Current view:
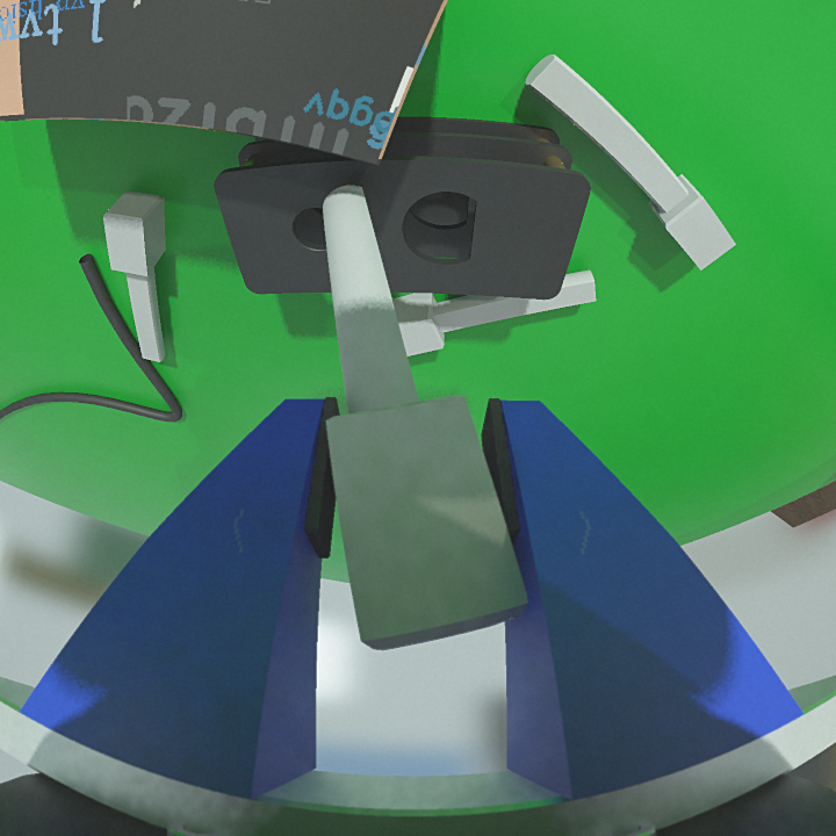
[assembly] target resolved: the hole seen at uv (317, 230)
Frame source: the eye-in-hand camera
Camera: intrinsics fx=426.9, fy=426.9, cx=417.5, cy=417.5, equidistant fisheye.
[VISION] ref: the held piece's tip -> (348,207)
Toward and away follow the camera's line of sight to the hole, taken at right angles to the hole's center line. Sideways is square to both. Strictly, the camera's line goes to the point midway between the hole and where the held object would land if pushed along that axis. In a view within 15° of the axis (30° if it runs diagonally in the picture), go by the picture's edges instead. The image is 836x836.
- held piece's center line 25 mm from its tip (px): (361,268)
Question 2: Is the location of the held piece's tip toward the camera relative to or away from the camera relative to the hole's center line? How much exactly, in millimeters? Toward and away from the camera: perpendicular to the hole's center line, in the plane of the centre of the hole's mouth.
12.9 mm toward
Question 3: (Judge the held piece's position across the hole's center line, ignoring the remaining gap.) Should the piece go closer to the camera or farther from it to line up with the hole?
Farther
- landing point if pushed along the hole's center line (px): (351,196)
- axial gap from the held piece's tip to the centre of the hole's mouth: 5.3 mm
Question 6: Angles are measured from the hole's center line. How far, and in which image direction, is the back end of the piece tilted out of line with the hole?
13° to the right
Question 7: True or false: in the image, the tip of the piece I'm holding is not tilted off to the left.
False
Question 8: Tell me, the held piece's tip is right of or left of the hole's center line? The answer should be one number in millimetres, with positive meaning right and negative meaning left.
5.6
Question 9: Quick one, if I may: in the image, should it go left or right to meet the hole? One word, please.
left
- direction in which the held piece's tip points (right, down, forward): [-0.21, -0.83, 0.51]
